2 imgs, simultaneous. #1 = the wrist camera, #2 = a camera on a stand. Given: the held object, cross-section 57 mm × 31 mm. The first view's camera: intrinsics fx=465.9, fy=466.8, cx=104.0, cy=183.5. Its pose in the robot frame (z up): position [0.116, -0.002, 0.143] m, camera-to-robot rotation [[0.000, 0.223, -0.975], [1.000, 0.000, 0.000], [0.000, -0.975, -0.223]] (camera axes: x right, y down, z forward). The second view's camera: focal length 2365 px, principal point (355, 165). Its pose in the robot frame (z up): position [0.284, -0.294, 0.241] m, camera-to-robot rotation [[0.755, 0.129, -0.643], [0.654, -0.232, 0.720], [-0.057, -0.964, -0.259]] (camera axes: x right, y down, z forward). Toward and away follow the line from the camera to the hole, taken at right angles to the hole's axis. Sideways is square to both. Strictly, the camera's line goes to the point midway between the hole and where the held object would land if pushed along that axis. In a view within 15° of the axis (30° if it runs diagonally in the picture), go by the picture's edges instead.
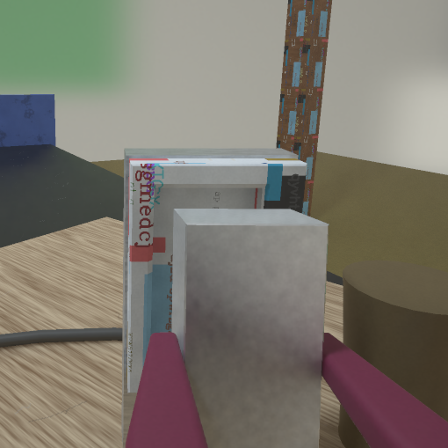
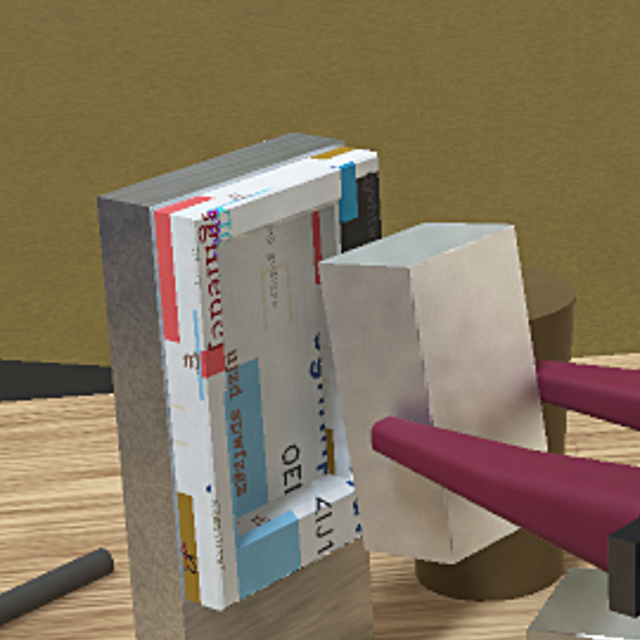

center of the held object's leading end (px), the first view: (228, 312)
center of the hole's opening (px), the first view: (204, 278)
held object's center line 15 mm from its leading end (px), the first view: (243, 335)
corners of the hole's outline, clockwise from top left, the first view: (154, 189), (264, 189), (250, 360), (150, 360)
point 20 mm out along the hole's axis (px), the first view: (219, 308)
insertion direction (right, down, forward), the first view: [0.00, -0.22, 0.97]
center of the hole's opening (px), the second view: (292, 370)
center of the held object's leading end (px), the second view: (394, 384)
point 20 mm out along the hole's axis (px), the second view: (368, 389)
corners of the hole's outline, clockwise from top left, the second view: (222, 249), (340, 205), (356, 481), (244, 538)
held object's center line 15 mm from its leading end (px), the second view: (452, 389)
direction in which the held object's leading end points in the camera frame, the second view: [-0.72, 0.00, 0.69]
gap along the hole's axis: 26.1 mm
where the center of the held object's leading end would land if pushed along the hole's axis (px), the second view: (295, 359)
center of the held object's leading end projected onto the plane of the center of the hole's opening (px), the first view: (208, 273)
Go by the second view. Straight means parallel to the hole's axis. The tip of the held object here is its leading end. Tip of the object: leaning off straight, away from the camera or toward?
Away
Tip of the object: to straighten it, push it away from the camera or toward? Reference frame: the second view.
Toward
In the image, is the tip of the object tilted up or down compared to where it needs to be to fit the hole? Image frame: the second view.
down
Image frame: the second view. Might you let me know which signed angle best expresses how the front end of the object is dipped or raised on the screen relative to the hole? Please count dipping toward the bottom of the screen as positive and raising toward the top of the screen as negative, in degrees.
+6°
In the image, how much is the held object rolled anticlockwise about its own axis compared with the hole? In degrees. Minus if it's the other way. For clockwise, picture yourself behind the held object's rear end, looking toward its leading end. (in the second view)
0
